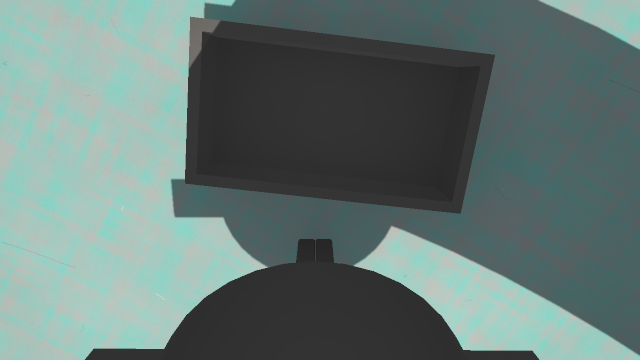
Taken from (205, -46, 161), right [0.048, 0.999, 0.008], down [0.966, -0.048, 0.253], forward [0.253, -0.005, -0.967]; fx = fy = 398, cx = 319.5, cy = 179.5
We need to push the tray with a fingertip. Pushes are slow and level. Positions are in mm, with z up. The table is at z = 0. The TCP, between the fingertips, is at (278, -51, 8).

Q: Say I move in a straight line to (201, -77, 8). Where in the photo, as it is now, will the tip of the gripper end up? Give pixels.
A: (233, 68)

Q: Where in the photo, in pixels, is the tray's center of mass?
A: (332, 117)

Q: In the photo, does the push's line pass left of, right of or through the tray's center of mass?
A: Left of it

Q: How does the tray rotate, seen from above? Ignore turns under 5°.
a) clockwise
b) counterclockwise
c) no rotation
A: a
